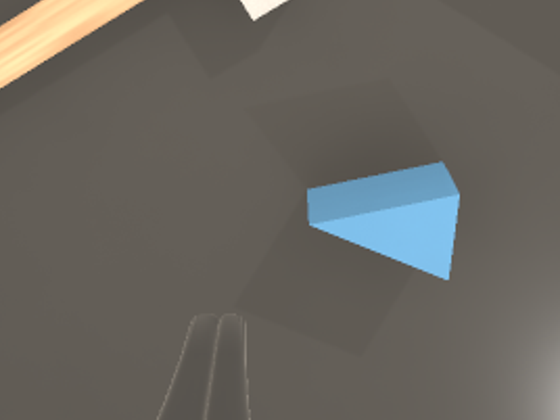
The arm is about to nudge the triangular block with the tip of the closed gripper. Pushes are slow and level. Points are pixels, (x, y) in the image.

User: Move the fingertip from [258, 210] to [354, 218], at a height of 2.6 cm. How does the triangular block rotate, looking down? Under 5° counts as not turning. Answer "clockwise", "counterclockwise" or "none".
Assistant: none
